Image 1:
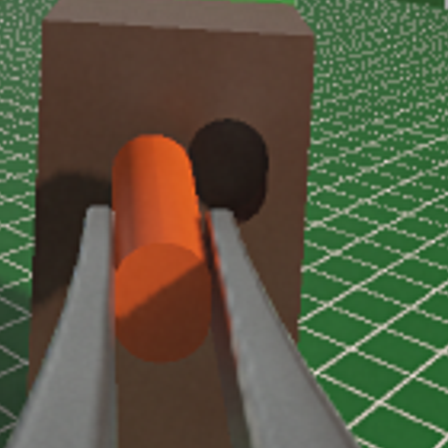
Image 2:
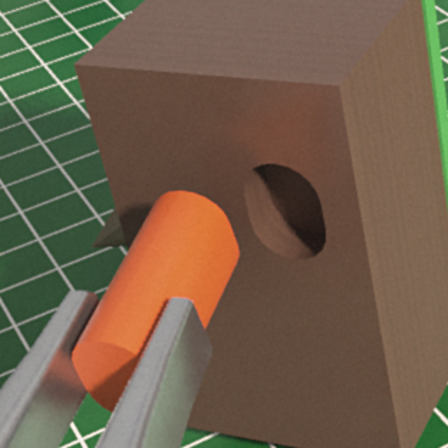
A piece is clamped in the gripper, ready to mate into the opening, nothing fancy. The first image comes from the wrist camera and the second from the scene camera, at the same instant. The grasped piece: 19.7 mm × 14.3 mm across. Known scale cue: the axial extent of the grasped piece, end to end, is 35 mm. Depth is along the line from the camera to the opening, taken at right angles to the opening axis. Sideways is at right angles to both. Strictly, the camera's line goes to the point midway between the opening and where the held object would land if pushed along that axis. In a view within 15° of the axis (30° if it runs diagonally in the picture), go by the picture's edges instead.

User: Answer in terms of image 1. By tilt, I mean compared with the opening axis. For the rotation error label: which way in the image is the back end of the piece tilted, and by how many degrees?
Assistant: Right, 4.3°
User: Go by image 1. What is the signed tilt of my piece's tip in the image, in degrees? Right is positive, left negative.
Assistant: -4.3°
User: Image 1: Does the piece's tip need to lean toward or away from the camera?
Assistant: It needs to lean away from the camera.
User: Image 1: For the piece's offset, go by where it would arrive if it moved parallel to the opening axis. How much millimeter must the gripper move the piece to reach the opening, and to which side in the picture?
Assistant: 14.0 mm to the right
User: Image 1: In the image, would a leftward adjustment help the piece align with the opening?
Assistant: No
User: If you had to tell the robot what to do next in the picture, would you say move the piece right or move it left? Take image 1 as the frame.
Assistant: I'd say move it right.
